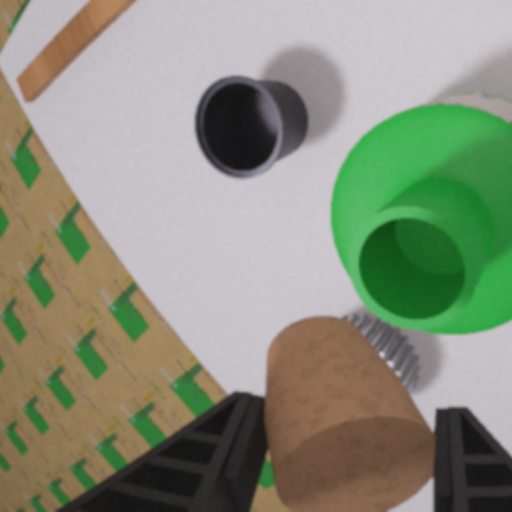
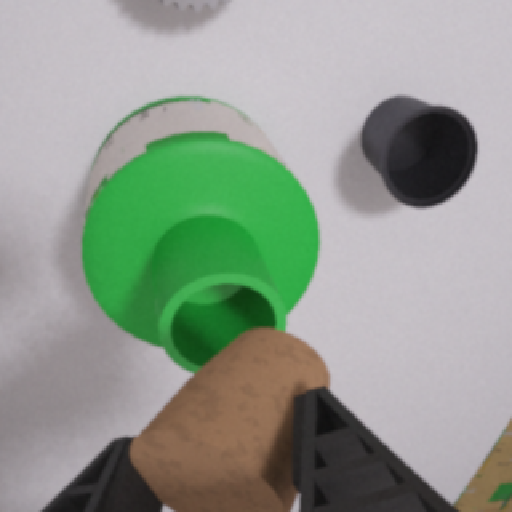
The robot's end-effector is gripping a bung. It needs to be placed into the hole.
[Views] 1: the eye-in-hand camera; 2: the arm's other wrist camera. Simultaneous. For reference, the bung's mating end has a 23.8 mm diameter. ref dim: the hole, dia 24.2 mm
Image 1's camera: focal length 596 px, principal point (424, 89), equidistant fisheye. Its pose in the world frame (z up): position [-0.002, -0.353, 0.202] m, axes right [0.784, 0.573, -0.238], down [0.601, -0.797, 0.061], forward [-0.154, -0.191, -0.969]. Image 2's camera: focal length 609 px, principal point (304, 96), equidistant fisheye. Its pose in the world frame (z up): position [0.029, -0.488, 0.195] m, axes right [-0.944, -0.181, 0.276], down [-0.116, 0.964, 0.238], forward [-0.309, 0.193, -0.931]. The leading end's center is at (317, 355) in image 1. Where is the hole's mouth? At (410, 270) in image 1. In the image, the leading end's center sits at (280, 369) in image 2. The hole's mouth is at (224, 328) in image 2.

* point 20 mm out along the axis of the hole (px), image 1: (383, 306)
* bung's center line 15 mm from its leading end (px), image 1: (336, 411)
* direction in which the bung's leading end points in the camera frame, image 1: [-0.35, -0.25, 0.90]
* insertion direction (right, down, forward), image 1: [0.24, -0.06, 0.97]
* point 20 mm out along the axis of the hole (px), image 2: (241, 385)
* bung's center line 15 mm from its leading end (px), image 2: (244, 427)
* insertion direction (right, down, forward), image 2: [-0.28, -0.24, 0.93]
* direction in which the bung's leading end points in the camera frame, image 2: [0.35, -0.29, 0.89]
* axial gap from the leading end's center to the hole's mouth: 30 mm
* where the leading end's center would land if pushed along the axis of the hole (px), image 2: (247, 285)
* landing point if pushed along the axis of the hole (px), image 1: (369, 296)

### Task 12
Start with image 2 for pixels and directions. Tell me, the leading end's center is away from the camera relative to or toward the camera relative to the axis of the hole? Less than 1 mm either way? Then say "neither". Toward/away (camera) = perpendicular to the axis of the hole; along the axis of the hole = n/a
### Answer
toward

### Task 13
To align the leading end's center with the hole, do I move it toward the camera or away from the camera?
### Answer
away

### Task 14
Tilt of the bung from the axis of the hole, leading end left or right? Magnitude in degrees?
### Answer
36 degrees right

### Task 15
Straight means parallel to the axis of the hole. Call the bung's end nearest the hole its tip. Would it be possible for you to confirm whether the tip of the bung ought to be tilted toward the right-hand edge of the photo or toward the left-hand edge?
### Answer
It ought to be tilted toward the left-hand edge.

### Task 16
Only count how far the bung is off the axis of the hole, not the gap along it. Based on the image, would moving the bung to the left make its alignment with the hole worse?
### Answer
No

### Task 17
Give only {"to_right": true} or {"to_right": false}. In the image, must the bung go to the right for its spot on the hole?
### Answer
{"to_right": false}

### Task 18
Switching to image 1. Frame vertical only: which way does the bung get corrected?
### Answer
Toward the top

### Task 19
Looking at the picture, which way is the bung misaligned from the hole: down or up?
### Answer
Down
